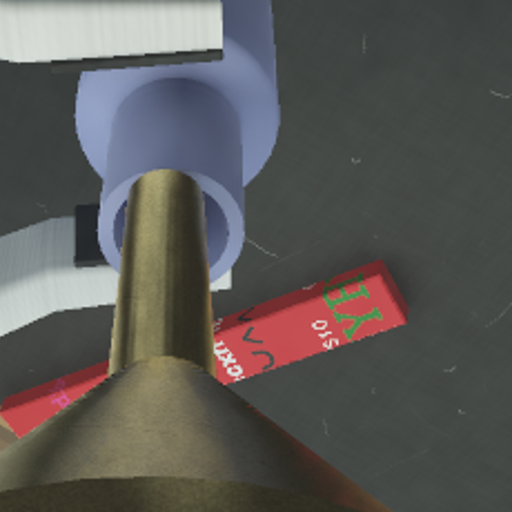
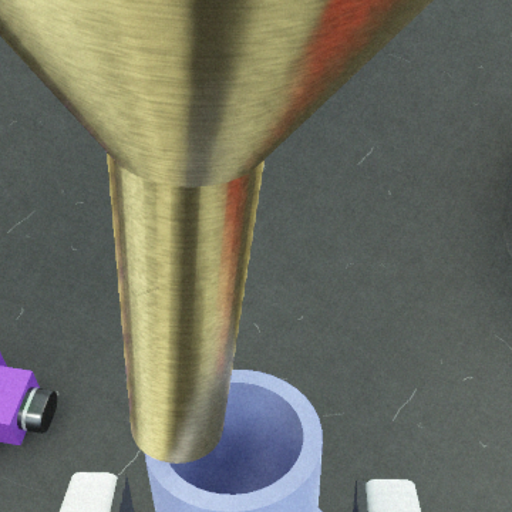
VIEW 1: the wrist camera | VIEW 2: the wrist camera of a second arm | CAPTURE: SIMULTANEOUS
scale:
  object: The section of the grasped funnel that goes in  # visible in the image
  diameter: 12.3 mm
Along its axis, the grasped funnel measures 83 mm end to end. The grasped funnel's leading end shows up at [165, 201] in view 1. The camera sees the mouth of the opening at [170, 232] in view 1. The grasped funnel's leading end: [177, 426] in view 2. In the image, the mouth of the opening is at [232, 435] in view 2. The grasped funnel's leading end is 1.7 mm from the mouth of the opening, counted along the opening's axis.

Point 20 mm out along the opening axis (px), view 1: [165, 324]
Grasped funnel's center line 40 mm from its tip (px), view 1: [161, 433]
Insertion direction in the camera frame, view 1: [0.04, -0.66, 0.75]
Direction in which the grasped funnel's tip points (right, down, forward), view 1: [0.01, -0.74, 0.68]
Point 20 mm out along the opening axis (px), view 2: [224, 297]
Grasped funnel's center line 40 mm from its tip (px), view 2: [188, 73]
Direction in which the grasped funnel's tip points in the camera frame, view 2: [-0.07, 0.71, 0.70]
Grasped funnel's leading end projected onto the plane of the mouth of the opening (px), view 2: [178, 435]
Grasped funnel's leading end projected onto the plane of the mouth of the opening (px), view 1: [166, 194]
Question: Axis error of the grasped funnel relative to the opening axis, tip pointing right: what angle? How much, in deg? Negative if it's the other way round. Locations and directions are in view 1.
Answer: -2
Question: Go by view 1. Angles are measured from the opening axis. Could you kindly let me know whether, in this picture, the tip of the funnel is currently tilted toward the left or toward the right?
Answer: The tip is tilted toward the left.
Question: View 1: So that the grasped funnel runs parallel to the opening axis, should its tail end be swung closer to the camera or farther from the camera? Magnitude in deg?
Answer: Closer, 6°
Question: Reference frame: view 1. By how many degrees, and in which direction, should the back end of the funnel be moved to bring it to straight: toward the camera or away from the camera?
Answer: 6°, toward the camera
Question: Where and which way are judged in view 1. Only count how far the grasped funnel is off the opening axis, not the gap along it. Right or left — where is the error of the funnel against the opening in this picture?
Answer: Left
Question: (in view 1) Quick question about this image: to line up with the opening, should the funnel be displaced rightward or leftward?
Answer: It should be displaced rightward.
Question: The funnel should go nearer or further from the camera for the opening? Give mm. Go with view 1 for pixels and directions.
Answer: Further, 5.8 mm.
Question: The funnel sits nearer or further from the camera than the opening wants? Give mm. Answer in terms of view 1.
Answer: Nearer, 5.8 mm.
